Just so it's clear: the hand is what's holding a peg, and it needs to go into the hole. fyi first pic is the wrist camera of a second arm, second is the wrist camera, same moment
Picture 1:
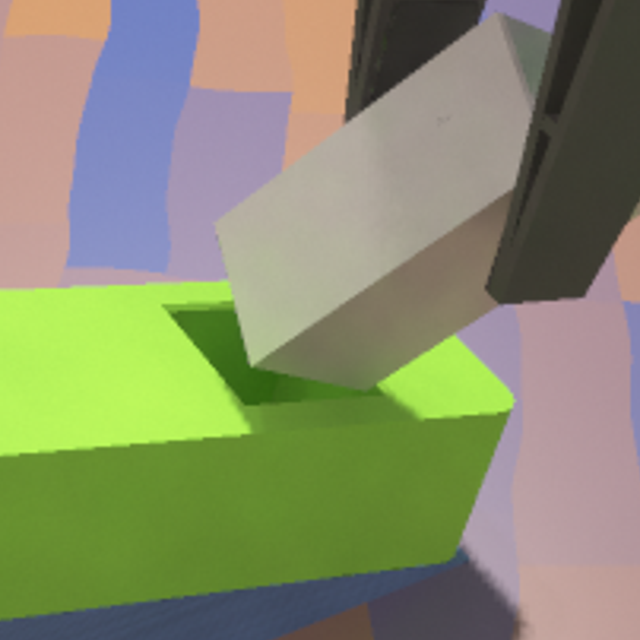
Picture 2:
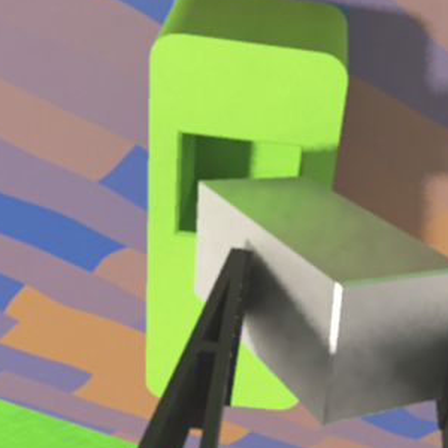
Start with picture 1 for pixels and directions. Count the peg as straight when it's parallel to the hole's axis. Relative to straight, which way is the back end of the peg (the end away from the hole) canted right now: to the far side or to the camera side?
Camera side
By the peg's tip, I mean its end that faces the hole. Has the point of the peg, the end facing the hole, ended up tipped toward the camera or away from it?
Away from it
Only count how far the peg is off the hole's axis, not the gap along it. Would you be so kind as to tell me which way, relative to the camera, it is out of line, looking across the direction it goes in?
Toward the camera
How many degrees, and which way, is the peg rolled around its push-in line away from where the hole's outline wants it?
2° clockwise.
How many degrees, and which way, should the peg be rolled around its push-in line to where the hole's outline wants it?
2° counterclockwise.
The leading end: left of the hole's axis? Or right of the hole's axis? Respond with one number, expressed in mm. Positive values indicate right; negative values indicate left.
-0.3
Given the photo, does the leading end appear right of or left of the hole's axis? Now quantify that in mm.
Left, 0.3 mm
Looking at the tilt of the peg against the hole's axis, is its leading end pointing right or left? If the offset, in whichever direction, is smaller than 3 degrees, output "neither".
Left
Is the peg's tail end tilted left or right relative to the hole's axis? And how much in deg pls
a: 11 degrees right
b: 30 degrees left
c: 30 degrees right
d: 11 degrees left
c
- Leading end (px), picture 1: (287, 309)
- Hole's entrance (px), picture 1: (277, 349)
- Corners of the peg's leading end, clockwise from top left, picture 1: (215, 228), (322, 257), (359, 388), (249, 365)
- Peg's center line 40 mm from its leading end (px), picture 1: (483, 173)
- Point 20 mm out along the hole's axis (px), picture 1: (313, 237)
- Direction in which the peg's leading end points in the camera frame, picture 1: [-0.65, 0.48, 0.59]
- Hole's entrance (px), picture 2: (238, 192)
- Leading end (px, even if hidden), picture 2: (249, 232)
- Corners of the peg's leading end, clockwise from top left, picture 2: (200, 182), (301, 177), (294, 276), (196, 288)
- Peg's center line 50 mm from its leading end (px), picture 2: (370, 325)
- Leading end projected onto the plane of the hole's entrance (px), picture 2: (253, 207)
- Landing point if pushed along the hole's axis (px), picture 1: (269, 364)
